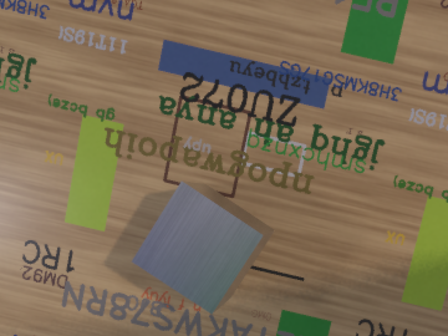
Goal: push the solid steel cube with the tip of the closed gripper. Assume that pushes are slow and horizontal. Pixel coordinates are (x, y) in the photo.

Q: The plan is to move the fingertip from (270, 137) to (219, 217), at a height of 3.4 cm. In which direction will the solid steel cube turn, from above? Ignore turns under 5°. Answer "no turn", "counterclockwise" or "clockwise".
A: no turn
